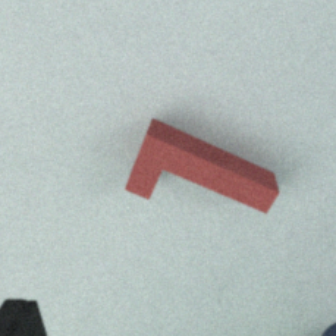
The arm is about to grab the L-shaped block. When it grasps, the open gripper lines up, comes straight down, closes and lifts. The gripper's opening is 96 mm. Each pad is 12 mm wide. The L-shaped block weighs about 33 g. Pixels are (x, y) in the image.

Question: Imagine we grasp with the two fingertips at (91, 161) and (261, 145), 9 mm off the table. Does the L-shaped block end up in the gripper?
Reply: No.
